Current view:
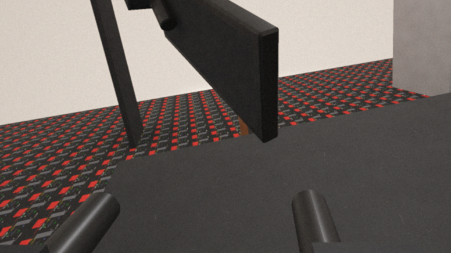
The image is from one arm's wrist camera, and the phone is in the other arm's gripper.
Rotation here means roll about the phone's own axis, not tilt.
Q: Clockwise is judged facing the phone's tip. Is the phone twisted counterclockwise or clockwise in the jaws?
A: Counterclockwise
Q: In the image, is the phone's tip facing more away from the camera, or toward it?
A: Toward
